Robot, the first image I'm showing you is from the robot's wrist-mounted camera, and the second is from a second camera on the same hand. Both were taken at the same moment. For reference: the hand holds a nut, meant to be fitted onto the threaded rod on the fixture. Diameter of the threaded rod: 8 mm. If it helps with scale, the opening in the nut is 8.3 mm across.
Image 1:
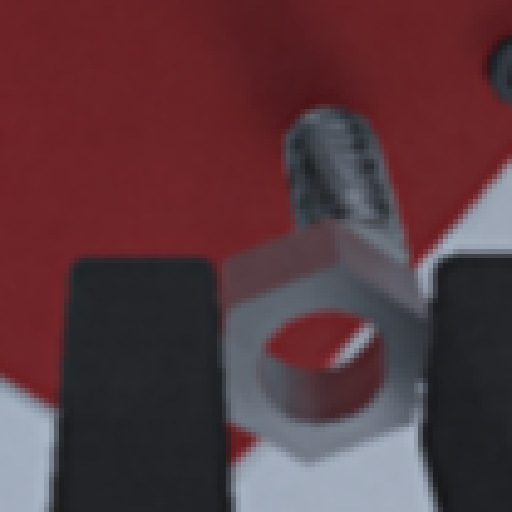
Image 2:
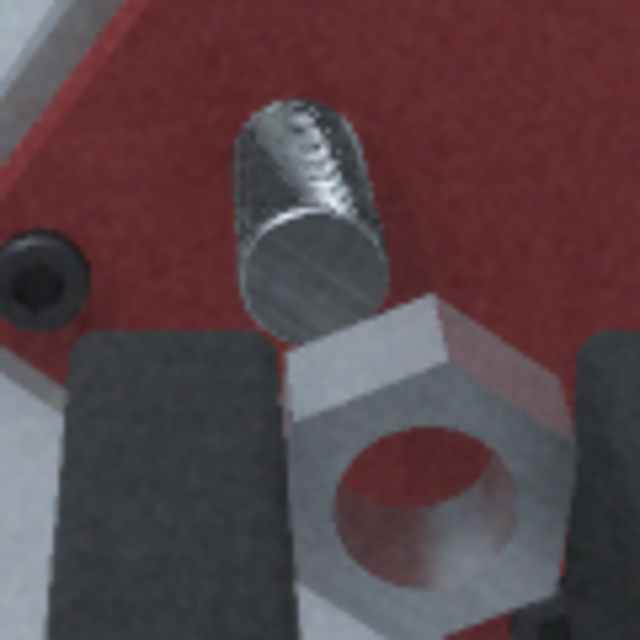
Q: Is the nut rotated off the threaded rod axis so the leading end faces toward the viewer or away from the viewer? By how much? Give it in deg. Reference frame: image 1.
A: 4° away

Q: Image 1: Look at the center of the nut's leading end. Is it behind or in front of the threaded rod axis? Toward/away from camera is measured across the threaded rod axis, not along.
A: In front

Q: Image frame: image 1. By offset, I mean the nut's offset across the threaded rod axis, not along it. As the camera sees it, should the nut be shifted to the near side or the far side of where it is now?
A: the far side

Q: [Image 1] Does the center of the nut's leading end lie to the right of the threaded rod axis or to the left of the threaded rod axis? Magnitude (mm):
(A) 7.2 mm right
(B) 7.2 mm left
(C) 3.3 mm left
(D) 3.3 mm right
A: C
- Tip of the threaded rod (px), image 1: (354, 267)
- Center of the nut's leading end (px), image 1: (314, 315)
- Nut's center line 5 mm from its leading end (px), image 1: (321, 353)
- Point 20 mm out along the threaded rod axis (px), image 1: (387, 433)
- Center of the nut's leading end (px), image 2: (411, 431)
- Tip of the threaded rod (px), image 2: (314, 279)
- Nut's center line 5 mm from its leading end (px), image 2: (422, 487)
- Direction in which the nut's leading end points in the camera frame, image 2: [0.01, -0.29, 0.96]
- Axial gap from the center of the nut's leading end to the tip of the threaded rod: 11.1 mm
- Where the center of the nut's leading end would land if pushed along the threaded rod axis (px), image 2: (391, 335)
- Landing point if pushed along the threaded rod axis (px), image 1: (301, 230)
